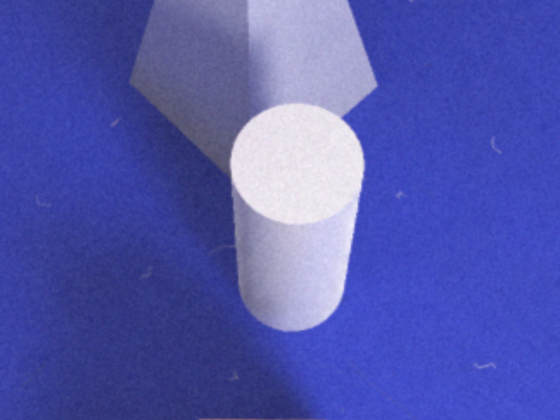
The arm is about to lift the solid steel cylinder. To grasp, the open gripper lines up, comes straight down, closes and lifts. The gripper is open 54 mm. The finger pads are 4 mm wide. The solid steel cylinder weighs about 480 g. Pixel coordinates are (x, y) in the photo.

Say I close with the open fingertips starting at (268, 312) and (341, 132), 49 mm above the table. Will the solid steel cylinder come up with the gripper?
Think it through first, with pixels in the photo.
Way in: clear.
The fingers overlap it by 32 mm from their tips.
Width at the pads: 30 mm
Once gripped, the pads press on it about 5° from head-on.
Weight: about 480 g
Center of mass: (293, 228), 3 mm horizontally from the middle of where it's gripped
The pads can hold that.
Answer: Yes.
